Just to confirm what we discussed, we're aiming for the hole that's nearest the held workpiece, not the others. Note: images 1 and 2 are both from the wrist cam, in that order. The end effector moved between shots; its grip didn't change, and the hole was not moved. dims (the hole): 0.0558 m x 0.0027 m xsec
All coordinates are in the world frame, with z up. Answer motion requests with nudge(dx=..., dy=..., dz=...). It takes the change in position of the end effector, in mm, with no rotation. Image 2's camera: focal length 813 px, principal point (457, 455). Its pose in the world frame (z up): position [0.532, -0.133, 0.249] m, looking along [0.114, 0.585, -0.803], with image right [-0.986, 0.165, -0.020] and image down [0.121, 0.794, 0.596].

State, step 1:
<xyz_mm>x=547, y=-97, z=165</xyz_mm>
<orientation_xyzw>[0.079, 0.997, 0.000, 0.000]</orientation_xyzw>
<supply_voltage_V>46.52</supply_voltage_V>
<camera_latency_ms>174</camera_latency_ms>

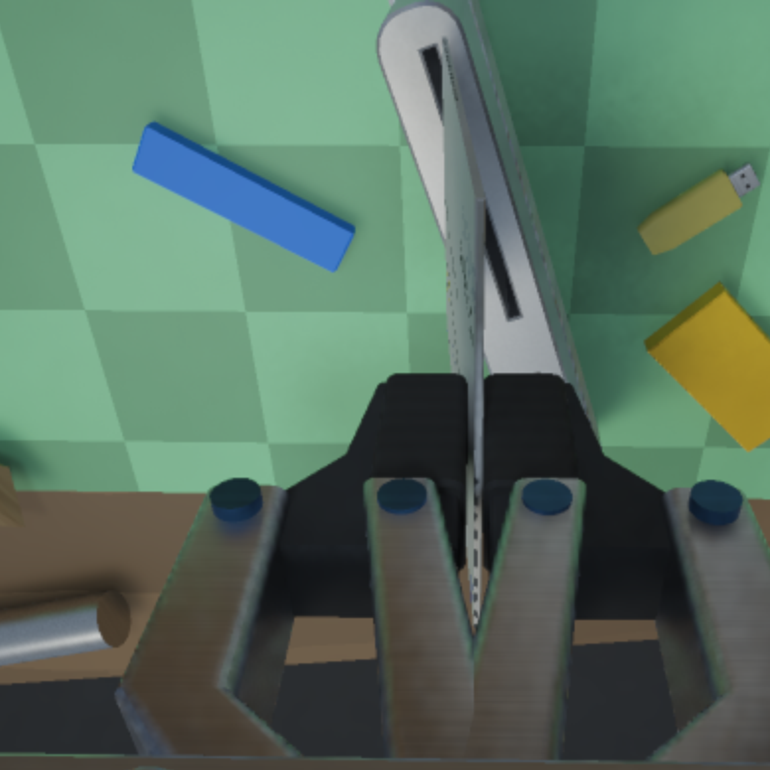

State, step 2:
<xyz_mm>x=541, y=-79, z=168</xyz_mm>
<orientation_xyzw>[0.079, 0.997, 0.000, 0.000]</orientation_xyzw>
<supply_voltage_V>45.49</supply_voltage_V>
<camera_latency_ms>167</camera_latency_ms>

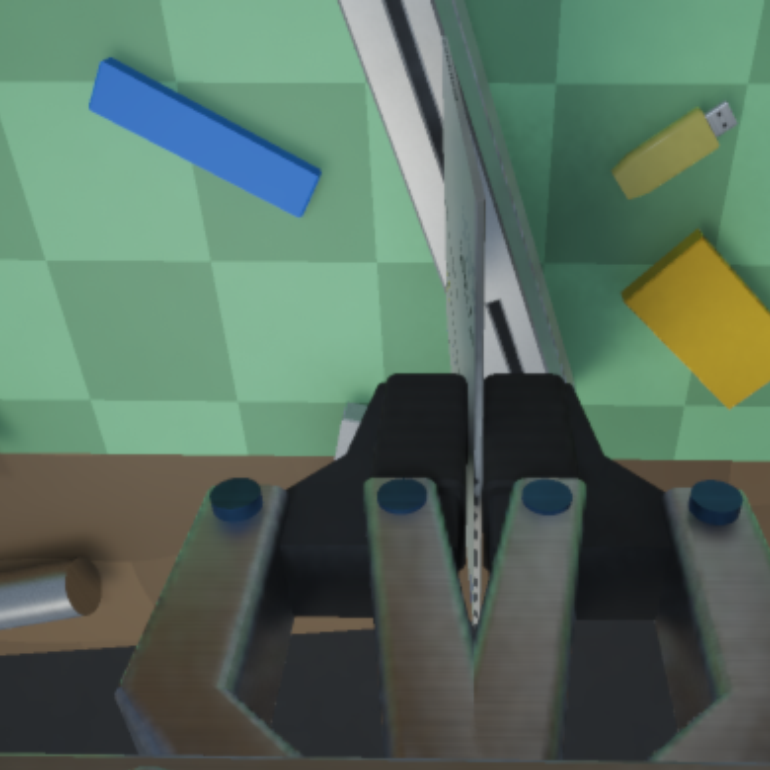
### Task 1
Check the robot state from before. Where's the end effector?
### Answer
x=541, y=-79, z=168
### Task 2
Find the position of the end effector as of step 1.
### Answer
x=547, y=-97, z=165
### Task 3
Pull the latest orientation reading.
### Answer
[0.079, 0.997, 0.000, 0.000]
